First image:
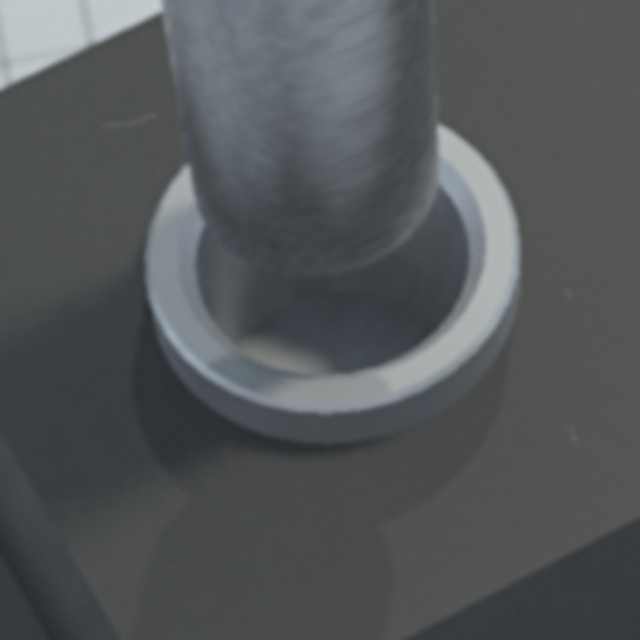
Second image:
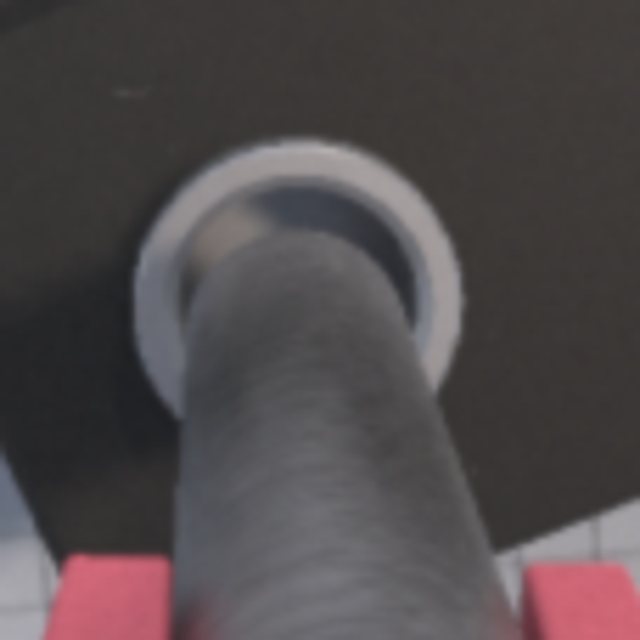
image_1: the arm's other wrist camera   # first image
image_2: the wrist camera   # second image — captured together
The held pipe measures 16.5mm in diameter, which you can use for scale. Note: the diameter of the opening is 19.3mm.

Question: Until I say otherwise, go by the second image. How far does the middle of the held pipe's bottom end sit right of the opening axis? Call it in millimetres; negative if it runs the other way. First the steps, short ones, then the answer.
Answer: Tip at [295, 338], opening at [298, 310]
Gap along the axis ≈ 8.7 mm
Pushed straight in, it lands at [291, 311]
Its miss has a component of 7.2 px left
Scale that way ≈ 12.65 px/mm
Offset = 7.2 / 12.65 = 0.6 mm
Answer: -0.6

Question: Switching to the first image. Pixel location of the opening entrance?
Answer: [331, 248]

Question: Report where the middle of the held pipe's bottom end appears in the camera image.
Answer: [315, 172]

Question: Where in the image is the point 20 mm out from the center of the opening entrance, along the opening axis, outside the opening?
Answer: [313, 58]

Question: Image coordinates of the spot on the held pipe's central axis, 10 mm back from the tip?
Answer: [305, 74]

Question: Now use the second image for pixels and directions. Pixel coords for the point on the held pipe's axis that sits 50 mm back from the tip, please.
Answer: [333, 586]

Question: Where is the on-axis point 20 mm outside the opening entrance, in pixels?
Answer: [310, 379]

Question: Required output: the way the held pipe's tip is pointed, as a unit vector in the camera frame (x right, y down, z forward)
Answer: [-0.02, -0.27, 0.96]

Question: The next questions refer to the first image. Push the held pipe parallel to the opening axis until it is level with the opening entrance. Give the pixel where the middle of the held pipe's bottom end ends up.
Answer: [323, 250]
